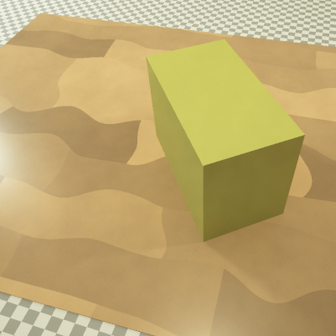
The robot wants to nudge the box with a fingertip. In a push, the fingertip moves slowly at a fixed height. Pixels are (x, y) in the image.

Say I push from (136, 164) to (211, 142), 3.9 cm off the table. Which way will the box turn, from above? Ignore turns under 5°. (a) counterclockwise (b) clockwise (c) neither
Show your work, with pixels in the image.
In the image, it goes mostly right.
The center of mass is at (214, 135). Projected to the push's height, it's at (214, 142).
The push's line passes through the center of mass.
Pushing right, through the center of mass, slides it with almost no turn.
Answer: c
